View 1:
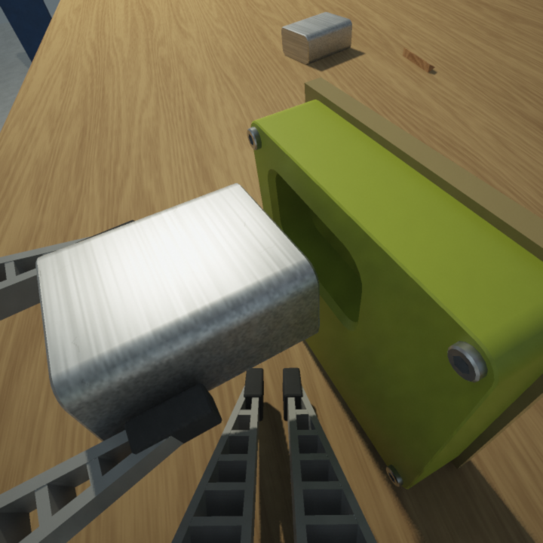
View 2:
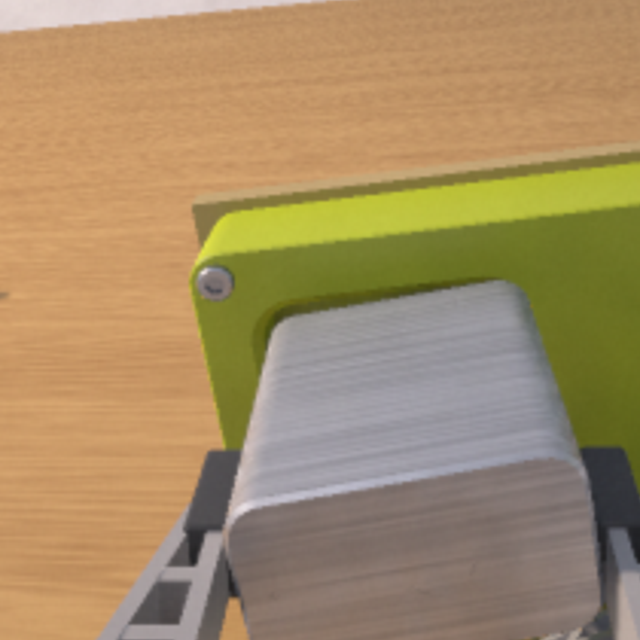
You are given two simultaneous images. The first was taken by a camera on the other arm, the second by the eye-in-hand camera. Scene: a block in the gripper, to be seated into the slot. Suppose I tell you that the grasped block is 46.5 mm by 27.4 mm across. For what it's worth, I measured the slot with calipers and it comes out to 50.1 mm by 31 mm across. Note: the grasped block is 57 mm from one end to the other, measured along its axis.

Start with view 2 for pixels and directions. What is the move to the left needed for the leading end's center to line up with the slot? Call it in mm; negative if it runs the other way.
2
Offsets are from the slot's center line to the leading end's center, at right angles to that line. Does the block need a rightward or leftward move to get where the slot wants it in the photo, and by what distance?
Leftward, 2 mm
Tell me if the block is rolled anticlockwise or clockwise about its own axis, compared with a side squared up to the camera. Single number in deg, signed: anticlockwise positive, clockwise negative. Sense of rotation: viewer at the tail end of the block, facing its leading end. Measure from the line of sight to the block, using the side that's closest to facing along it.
7.7
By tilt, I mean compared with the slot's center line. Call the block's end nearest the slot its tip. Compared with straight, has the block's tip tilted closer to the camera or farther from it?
Farther from the camera.
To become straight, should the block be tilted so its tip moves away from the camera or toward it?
It should be tilted so its tip moves toward the camera.
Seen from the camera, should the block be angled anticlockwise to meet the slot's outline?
No
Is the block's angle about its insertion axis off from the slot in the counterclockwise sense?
Yes.
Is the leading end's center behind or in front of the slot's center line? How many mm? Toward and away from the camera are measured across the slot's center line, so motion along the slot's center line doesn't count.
8 mm in front
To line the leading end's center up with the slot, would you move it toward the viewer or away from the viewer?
Away
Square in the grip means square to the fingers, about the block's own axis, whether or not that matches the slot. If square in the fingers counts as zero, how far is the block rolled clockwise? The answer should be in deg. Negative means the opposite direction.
-9.8
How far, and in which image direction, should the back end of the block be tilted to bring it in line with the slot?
1.8° to the left
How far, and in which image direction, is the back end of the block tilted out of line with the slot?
1.8° to the right
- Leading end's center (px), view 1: (275, 253)
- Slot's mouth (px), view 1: (308, 247)
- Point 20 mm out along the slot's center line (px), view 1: (251, 273)
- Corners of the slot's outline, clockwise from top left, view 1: (268, 166), (359, 267), (352, 333), (277, 235)
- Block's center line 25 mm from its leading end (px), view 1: (193, 290)
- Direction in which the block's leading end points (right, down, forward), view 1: [0.87, -0.40, 0.28]
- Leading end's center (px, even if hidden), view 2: (408, 366)
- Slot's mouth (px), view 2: (398, 370)
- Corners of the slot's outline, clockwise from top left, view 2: (255, 312), (519, 281), (534, 425), (283, 453)
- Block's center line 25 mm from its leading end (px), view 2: (411, 439)
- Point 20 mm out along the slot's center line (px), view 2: (395, 426)
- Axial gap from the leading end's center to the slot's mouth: 12 mm
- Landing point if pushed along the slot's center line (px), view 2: (408, 334)
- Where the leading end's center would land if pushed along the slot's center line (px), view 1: (313, 237)
